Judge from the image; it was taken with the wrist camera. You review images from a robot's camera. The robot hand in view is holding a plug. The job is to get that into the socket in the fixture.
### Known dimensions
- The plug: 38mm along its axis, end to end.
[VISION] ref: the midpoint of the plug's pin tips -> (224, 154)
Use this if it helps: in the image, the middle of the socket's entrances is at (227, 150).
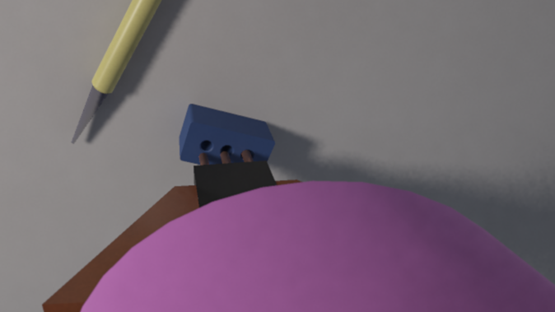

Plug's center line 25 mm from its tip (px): (235, 193)
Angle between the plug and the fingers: 8°
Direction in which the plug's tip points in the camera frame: [-0.05, -0.55, 0.83]
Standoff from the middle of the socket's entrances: 0.4 mm
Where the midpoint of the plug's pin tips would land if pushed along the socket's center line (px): (224, 154)

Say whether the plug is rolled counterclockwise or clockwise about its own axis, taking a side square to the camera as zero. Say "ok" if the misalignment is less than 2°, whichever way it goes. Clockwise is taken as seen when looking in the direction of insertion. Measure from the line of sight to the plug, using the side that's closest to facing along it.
Clockwise

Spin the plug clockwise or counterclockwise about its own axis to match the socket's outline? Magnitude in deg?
Clockwise, 18°

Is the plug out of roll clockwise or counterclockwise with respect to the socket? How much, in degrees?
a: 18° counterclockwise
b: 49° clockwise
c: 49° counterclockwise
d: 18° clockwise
a

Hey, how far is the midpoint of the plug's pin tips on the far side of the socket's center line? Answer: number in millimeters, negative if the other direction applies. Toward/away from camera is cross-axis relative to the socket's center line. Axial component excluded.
+1.2

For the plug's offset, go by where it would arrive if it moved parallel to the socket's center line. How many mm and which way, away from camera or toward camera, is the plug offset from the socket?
1.2 mm away from the camera.
